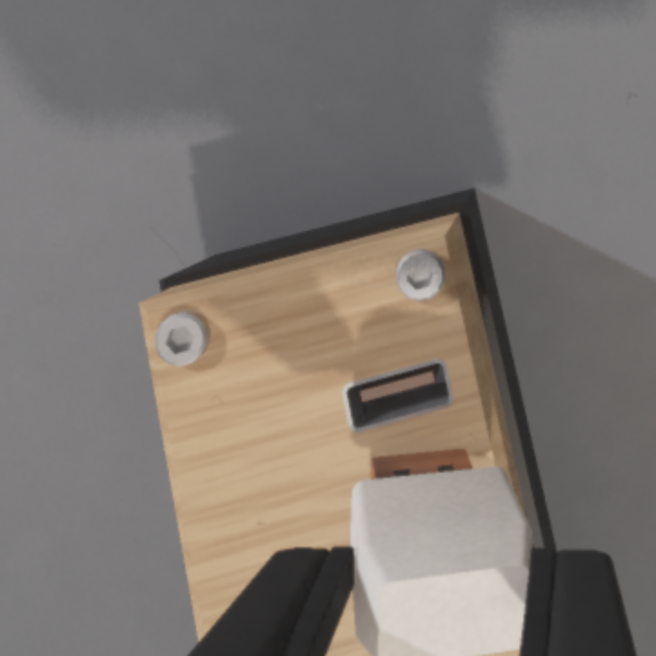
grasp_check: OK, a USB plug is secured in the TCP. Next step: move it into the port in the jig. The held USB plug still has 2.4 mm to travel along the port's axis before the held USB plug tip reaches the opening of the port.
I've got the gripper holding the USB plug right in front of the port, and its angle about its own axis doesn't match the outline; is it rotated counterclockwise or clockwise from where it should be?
It's rotated 14° clockwise from where it should be.

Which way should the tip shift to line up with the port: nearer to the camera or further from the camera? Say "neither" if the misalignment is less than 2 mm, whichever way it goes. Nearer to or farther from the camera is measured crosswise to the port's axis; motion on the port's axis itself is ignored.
nearer

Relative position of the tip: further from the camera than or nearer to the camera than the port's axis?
further

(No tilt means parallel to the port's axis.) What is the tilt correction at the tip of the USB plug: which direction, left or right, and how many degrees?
Right, 13°

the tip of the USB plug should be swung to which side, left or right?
right
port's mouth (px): x=398, y=395
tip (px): x=418, y=470
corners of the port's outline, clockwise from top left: x=345, y=388, x=441, y=361, x=450, y=402, x=353, y=429
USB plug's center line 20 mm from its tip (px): x=438, y=549
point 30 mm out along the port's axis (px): x=360, y=480
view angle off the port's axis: 16°
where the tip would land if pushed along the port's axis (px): x=420, y=463
